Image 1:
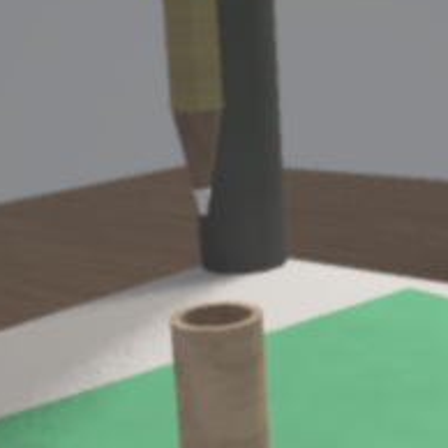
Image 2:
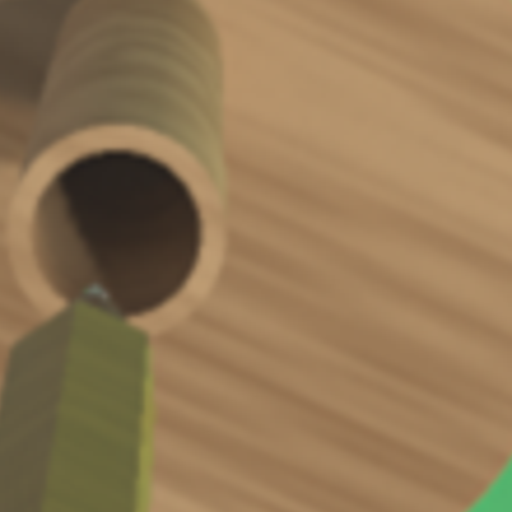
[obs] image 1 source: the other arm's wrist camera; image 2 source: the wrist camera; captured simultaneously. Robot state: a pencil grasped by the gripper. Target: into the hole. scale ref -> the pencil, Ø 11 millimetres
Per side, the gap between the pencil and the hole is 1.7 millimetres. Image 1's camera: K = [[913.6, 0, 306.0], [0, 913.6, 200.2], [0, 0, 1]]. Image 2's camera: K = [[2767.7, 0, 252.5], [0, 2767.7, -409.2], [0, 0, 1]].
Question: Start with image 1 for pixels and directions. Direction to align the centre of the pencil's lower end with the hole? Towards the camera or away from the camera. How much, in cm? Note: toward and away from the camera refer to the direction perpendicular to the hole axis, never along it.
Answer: away, 0.04 cm
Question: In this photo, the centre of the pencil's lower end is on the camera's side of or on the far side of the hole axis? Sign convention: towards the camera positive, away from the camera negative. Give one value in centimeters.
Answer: 0.04
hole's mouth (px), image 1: [216, 315]
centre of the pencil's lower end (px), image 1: [203, 214]
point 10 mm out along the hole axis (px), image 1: [213, 266]
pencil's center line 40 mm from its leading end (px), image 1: [188, 2]
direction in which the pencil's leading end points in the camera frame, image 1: [0.05, 0.98, 0.19]
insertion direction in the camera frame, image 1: [0.05, 0.98, 0.19]
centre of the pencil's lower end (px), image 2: [95, 294]
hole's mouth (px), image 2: [116, 233]
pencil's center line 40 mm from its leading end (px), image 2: [69, 476]
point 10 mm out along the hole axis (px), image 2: [112, 266]
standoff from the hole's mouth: 2.06 cm
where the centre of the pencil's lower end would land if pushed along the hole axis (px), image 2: [105, 224]
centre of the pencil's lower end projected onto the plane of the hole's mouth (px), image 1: [210, 316]
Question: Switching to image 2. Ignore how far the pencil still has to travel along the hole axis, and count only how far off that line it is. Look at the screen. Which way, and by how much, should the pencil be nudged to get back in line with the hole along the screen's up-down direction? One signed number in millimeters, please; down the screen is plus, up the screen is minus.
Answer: +0.8 mm
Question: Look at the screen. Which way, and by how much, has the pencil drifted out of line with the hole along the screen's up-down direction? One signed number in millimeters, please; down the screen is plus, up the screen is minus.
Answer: -0.8 mm
